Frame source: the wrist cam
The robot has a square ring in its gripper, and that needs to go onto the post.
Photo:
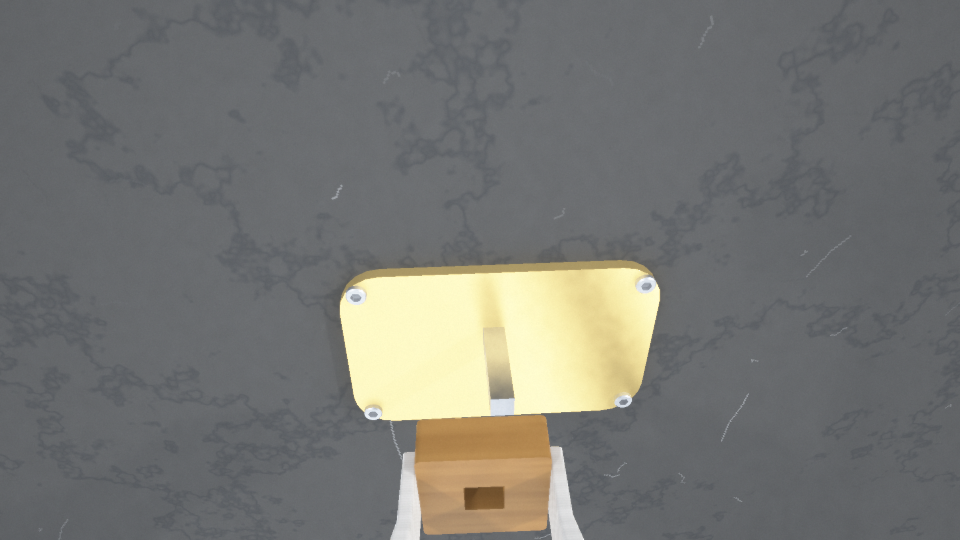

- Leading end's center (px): (482, 455)
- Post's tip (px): (502, 407)
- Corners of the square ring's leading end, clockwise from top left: (416, 418), (546, 413), (541, 487), (426, 492)
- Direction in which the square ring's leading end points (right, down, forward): [-0.03, -0.62, 0.79]
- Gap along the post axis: 22.2 mm
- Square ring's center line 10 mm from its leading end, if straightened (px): (485, 494)
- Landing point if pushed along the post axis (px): (476, 383)

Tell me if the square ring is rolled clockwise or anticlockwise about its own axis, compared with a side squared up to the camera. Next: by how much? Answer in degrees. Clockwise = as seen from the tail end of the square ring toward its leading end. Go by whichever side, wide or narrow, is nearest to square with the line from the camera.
0°

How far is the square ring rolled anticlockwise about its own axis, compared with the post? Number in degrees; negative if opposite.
1

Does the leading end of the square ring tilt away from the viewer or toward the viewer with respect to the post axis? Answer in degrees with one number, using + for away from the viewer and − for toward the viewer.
-2

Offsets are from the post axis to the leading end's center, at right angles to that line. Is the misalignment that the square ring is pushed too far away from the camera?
No
